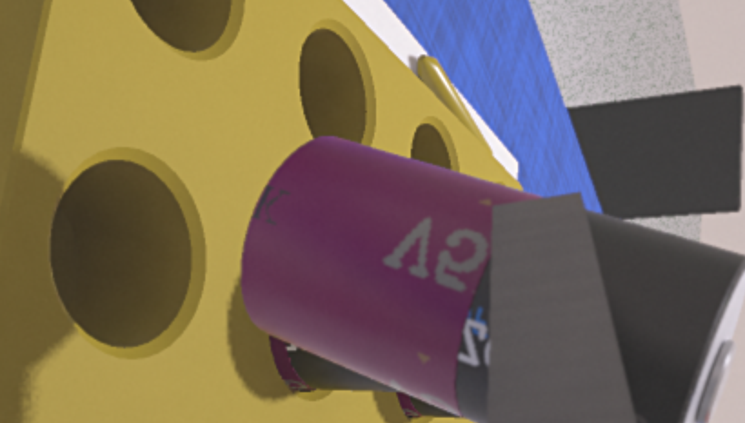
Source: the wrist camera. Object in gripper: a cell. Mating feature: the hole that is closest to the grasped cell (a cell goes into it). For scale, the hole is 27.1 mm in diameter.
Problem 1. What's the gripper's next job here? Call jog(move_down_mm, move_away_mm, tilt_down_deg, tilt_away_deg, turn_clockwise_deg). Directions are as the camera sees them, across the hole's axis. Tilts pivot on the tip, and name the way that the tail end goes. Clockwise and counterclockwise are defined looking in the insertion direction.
jog(0.6, 1.2, -20, 1, 0)
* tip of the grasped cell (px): (307, 237)
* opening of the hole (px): (136, 253)
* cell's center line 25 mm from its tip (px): (485, 300)
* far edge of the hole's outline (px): (199, 248)
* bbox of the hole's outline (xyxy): [58, 158, 199, 347]
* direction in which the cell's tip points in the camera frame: [-0.85, -0.30, 0.43]
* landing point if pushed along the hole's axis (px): (129, 249)
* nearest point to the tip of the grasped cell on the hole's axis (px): (312, 241)
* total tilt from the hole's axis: 20.0°
